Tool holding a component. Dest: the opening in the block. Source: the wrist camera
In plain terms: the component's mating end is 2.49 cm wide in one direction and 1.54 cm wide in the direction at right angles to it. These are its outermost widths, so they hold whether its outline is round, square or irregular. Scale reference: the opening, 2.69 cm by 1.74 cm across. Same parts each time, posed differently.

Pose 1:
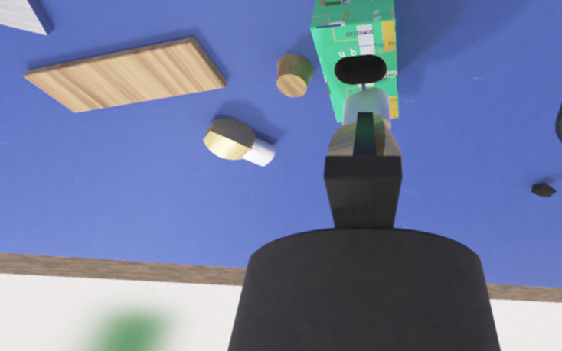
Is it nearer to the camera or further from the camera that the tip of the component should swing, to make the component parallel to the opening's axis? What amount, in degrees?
0°
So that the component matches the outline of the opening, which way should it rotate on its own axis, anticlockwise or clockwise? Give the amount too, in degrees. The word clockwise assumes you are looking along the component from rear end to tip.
19° clockwise
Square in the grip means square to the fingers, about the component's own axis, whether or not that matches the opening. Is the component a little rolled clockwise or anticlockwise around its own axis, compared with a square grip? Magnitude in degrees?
25° anticlockwise
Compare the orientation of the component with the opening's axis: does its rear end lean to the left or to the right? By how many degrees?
0°
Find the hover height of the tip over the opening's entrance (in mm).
12

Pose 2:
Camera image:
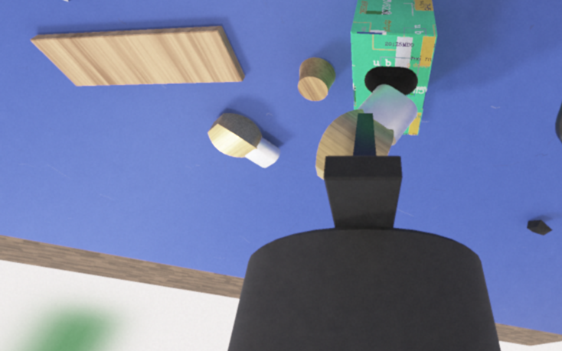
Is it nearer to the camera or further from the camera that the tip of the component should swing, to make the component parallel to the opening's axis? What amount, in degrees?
11° further
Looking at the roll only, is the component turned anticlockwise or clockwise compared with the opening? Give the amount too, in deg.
11° clockwise
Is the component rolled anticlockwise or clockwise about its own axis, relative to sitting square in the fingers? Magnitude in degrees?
12° clockwise
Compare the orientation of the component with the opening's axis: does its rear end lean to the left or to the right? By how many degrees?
32° left
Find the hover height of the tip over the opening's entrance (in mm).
11

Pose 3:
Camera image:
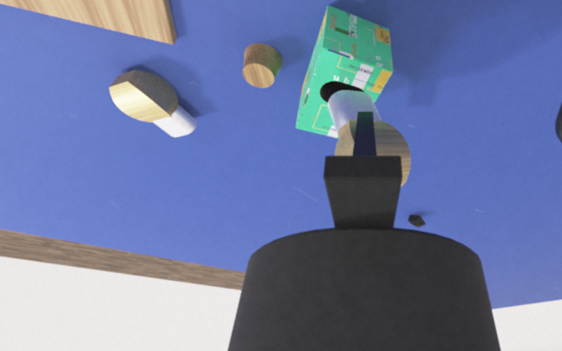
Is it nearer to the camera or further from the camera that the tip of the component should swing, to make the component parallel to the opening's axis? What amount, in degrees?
3° further
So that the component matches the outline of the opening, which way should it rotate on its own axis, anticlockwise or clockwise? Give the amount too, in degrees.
2° anticlockwise
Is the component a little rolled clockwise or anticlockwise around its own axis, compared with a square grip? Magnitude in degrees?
24° clockwise
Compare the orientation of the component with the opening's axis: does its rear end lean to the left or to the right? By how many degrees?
18° right
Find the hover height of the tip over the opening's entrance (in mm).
15

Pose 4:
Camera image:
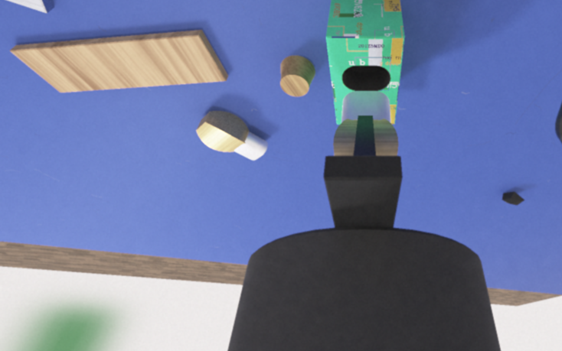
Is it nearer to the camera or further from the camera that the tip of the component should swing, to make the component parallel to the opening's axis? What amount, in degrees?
0°
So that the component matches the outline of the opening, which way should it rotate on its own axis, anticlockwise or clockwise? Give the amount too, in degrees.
0°
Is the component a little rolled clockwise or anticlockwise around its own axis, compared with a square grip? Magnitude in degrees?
0°
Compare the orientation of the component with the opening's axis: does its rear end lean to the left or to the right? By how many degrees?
0°
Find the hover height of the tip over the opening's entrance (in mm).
18

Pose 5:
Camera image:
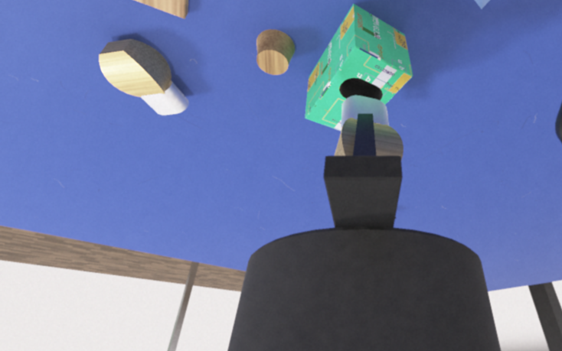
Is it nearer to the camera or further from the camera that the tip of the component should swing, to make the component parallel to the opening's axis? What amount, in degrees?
9° nearer
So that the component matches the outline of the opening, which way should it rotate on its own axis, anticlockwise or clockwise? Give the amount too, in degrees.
17° clockwise
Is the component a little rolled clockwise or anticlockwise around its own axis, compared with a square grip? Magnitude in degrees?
16° clockwise
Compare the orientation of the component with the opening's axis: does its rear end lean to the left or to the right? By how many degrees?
1° left
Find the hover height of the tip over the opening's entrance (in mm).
21

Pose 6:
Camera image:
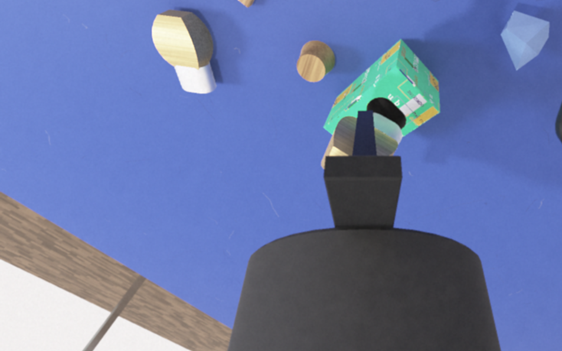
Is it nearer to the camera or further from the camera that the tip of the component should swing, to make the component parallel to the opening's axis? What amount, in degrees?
16° nearer
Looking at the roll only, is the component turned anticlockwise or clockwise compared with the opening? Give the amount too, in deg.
24° anticlockwise
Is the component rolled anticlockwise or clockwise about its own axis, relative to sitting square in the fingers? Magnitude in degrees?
14° clockwise
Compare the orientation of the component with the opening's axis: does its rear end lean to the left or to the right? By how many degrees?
13° left
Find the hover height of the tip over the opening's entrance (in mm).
18

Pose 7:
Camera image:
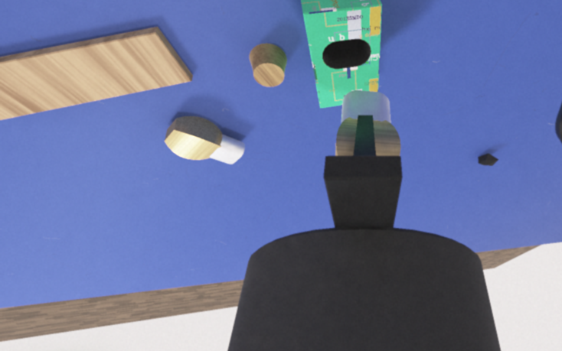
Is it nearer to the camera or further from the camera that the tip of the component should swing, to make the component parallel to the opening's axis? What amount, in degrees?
3° nearer
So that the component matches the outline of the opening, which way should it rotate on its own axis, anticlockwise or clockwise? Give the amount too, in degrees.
7° anticlockwise
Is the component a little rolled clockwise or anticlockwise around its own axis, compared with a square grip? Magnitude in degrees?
7° clockwise
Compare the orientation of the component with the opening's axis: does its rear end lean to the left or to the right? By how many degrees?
12° left
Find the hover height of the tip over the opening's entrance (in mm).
30

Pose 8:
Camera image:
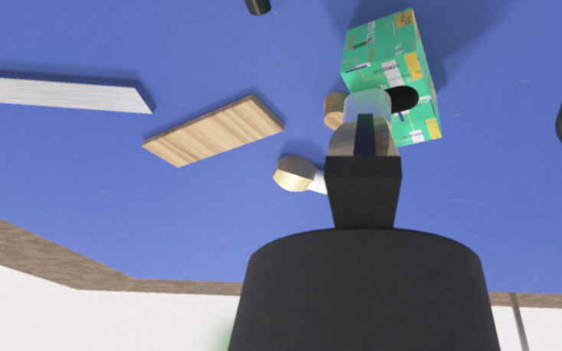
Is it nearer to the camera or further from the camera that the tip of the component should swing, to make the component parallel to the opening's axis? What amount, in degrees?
3° further
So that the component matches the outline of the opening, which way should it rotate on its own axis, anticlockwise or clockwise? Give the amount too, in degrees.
4° anticlockwise
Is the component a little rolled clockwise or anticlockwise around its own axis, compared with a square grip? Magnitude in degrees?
18° anticlockwise
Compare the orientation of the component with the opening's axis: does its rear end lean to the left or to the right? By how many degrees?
1° right
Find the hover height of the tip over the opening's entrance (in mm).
4
